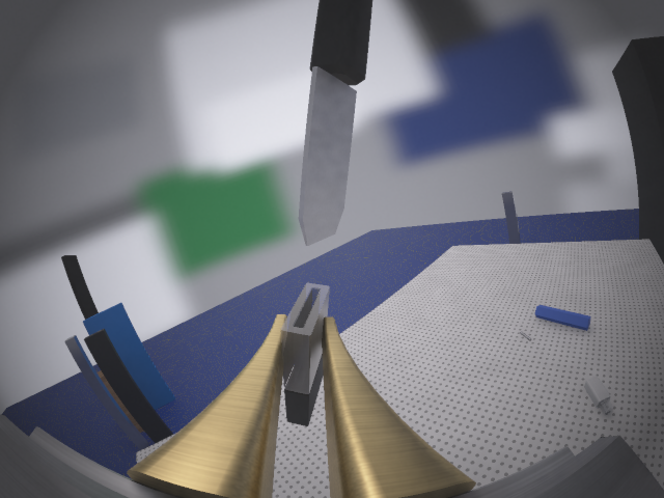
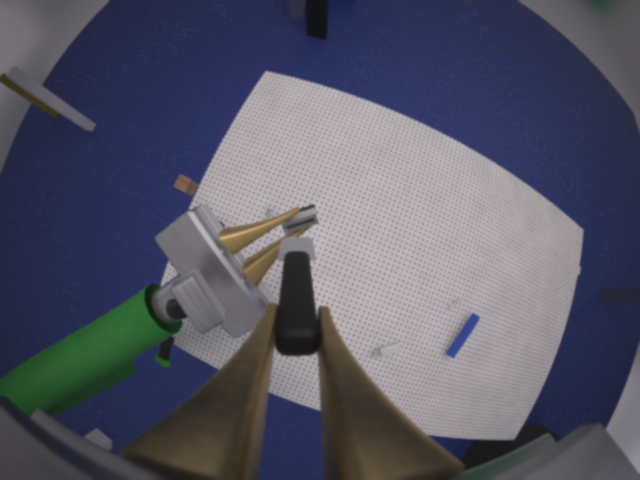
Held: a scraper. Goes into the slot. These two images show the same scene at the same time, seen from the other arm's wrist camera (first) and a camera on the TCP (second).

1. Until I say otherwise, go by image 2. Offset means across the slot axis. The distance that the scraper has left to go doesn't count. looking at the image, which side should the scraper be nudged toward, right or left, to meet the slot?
right
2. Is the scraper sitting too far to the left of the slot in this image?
Yes
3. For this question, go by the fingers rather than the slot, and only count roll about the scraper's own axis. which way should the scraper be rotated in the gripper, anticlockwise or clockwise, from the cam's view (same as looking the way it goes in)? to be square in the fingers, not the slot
clockwise
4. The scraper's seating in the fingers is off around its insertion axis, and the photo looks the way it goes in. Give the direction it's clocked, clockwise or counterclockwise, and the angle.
counterclockwise, 4°
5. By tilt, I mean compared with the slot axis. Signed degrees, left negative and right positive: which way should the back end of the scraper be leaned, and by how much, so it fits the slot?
-2°
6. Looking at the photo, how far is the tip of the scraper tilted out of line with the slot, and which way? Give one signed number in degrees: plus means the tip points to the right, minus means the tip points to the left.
-2°
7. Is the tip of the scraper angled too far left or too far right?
Too far left
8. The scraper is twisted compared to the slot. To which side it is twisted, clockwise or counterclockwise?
Clockwise
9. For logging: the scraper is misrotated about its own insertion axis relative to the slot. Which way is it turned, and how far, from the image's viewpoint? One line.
clockwise 18 degrees
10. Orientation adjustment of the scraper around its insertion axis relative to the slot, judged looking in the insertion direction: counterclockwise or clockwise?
counterclockwise
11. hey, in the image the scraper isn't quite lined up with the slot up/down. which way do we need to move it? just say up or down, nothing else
up
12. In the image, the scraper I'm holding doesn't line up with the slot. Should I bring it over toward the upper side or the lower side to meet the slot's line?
upper
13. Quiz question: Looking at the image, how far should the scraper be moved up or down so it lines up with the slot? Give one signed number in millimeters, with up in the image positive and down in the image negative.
+4.7 mm
